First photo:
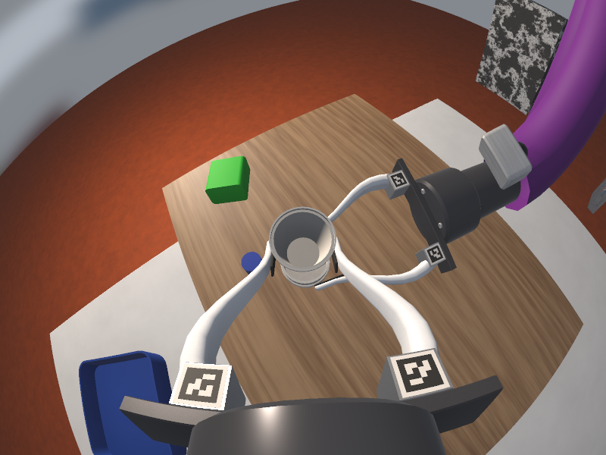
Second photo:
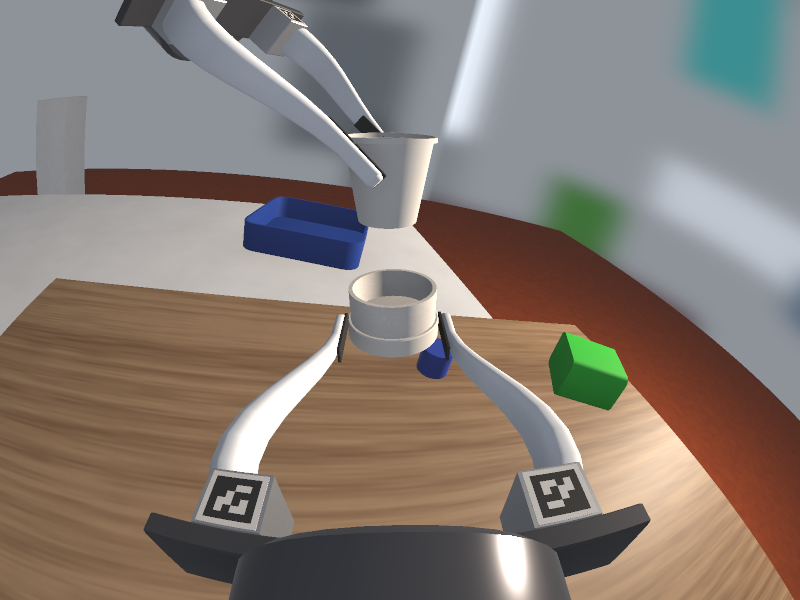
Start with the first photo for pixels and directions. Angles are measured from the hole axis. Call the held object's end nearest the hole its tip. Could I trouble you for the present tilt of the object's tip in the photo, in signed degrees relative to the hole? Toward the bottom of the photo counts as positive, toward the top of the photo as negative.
+2°
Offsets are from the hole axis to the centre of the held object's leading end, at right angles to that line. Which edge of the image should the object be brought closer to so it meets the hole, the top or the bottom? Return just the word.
top
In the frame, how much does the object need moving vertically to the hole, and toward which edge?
2.1 mm, toward the top edge
